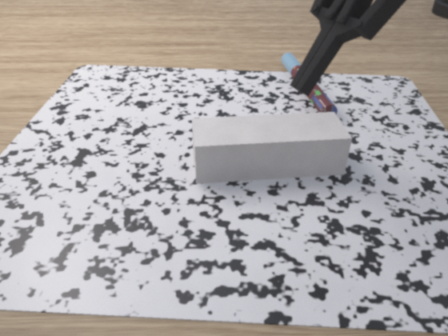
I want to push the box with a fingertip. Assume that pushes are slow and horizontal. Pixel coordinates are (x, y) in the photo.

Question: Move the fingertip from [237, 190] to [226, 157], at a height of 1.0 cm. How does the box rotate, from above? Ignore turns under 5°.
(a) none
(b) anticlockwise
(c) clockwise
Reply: c
